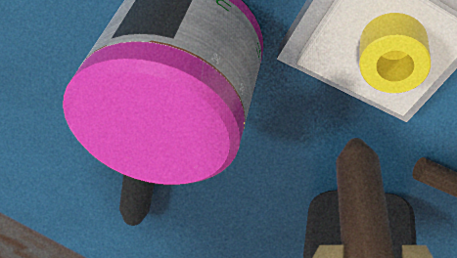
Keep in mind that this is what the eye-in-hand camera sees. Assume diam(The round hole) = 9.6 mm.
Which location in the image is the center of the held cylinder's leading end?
(355, 143)

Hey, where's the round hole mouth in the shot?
(395, 66)

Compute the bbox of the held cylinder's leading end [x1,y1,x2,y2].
[347, 137, 363, 149]

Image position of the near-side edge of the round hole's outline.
(395, 50)

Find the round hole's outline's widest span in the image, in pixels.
38 px

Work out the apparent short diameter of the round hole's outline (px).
31 px

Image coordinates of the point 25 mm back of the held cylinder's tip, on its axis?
(367, 249)

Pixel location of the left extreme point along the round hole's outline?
(376, 66)

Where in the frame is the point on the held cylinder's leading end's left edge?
(347, 144)

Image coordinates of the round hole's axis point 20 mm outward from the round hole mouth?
(397, 119)

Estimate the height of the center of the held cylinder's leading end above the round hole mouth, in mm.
32.4 mm

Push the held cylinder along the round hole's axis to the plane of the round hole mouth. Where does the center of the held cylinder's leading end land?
(358, 50)

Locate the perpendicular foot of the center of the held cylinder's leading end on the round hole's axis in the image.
(400, 160)

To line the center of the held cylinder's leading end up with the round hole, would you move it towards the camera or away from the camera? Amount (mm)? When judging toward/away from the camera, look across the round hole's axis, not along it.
away, 4.9 mm

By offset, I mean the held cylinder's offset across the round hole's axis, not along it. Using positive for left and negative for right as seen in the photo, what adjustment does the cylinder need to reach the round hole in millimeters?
-9.0 mm

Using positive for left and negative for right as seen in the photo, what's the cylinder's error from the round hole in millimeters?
+9.0 mm
